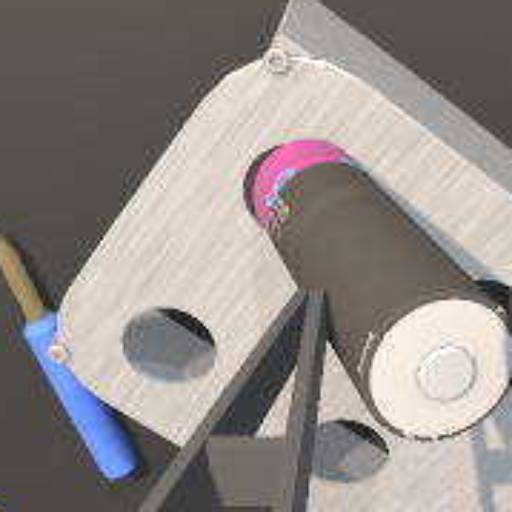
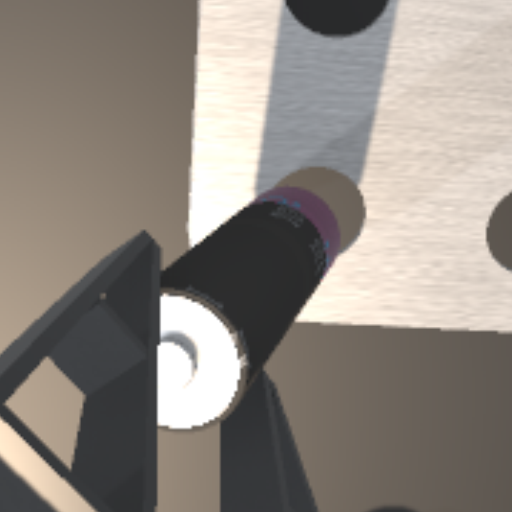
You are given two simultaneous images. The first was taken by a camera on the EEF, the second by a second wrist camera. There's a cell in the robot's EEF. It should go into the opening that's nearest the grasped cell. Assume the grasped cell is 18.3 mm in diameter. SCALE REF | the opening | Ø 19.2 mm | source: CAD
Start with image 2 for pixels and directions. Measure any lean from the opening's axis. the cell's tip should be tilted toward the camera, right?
yes

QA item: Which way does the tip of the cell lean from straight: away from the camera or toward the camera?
The tip leans 14° away from the camera.

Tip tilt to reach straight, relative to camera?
14° toward the camera.

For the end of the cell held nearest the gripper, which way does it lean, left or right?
left

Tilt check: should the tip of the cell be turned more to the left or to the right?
left

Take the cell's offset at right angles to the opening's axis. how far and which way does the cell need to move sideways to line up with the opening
5.3 mm right

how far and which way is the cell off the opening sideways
5.3 mm left

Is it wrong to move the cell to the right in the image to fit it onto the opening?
No
